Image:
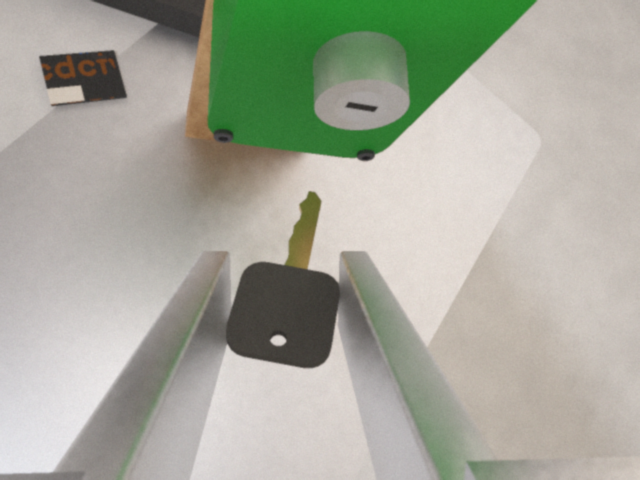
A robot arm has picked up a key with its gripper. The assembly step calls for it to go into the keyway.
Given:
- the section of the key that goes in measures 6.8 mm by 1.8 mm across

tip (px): (311, 193)
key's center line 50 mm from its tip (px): (276, 347)
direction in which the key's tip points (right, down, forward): [0.16, -0.79, 0.59]
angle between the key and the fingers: 42 degrees
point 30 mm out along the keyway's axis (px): (367, 230)
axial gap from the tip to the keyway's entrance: 7 mm
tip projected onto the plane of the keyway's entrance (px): (311, 172)
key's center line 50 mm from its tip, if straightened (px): (314, 366)
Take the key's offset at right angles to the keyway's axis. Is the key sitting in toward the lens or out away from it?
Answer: out
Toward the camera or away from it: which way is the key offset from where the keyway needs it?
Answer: Away
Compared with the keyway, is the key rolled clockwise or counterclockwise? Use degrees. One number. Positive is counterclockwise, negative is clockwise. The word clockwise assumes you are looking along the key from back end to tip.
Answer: +15
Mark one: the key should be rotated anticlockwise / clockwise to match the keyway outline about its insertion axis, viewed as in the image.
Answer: clockwise
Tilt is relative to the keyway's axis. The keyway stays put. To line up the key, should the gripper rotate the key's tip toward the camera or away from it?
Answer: Rotate the tip 21° toward the camera.
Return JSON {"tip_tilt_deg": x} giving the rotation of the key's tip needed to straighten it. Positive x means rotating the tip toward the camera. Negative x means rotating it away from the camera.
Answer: {"tip_tilt_deg": 21}
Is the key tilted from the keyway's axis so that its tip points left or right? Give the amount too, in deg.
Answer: right, 9 degrees
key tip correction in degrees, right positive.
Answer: -9
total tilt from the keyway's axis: 23 degrees
